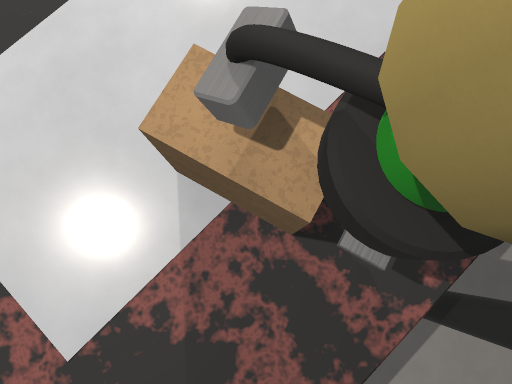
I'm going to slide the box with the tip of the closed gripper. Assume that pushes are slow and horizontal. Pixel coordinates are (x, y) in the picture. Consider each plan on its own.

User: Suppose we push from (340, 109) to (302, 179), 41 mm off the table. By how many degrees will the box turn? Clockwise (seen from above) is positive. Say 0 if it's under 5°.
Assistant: 29

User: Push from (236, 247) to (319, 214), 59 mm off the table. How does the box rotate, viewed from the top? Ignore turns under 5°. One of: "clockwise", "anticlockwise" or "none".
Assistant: anticlockwise

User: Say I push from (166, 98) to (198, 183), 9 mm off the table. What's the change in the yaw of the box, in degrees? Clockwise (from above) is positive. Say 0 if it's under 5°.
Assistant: -21
